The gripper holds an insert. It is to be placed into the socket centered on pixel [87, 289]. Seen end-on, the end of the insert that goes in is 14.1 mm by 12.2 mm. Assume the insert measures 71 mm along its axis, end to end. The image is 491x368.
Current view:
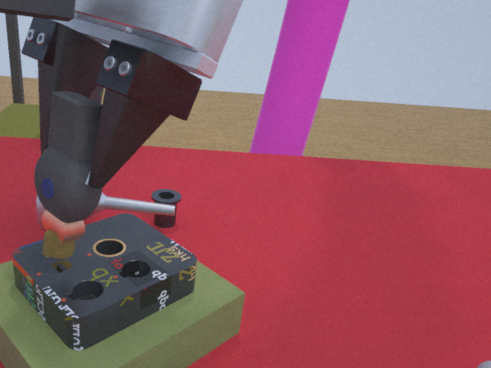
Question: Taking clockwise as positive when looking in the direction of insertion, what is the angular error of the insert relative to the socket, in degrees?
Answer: -5°

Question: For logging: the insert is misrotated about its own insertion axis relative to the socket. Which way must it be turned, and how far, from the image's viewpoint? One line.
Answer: clockwise 5 degrees

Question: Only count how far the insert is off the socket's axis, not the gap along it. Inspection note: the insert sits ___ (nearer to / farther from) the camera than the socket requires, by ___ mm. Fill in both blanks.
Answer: Farther from, 14.4 mm

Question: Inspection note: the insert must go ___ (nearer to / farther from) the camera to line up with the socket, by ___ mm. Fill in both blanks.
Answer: Nearer to, 14.4 mm

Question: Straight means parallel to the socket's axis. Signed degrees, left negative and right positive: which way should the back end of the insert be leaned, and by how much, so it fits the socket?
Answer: -8°

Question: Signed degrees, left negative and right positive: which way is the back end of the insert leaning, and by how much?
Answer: +8°

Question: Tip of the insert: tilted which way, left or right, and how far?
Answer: 8° to the left

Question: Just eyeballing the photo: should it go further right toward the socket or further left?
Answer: It should go further right.

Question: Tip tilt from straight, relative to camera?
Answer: 2° toward the camera.
